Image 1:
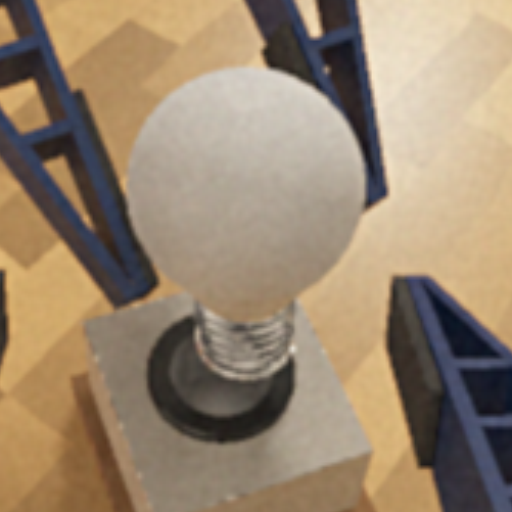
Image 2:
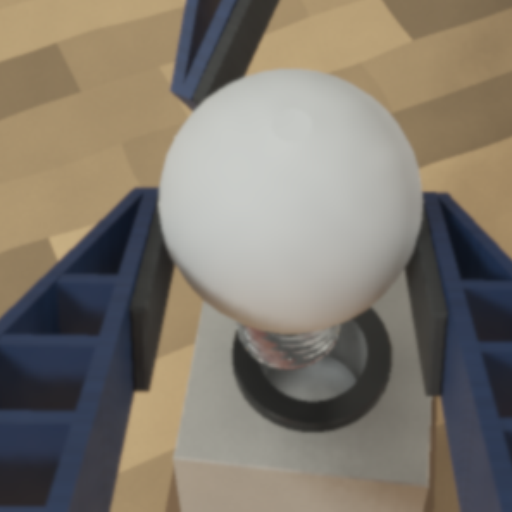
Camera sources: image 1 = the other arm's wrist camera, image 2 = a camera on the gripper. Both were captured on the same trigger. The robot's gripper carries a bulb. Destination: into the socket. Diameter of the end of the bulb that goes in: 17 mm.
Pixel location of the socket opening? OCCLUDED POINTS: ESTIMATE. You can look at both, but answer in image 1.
(221, 370)
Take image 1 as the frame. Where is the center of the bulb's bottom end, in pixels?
(245, 342)
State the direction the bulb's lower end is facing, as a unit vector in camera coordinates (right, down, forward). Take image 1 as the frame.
[0.02, 0.70, 0.71]
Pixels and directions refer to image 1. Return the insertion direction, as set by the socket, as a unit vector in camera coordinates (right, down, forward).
[-0.01, 0.64, 0.77]
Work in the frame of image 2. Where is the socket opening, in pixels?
(312, 350)
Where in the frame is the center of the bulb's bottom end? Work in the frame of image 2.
(288, 322)
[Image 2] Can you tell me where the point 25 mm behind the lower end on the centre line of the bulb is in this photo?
(290, 246)
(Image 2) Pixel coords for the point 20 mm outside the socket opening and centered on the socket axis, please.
(315, 284)
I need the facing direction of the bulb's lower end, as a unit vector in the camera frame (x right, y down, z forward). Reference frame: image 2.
[-0.01, 0.59, 0.81]
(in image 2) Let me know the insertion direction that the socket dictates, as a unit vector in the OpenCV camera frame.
[-0.02, 0.67, 0.75]
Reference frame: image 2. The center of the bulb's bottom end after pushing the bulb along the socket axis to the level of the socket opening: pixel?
(288, 346)
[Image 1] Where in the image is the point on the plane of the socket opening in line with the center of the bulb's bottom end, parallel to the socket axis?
(243, 364)
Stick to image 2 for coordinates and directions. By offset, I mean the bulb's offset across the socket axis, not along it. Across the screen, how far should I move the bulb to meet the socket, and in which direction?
4.0 mm to the right
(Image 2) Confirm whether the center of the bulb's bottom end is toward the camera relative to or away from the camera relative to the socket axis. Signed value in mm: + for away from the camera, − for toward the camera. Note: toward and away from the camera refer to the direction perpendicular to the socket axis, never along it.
+0.5
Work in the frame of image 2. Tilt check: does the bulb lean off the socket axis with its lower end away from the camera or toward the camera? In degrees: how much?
5.4 degrees away
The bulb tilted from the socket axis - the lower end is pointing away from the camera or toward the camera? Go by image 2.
away
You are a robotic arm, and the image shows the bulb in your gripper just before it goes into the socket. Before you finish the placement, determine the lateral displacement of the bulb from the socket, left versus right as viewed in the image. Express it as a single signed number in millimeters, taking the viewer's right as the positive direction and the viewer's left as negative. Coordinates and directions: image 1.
+3.7 mm
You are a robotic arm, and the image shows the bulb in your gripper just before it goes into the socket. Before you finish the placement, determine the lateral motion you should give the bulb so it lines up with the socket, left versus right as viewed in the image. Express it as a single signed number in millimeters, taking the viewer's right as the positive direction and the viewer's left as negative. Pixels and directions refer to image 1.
-3.7 mm
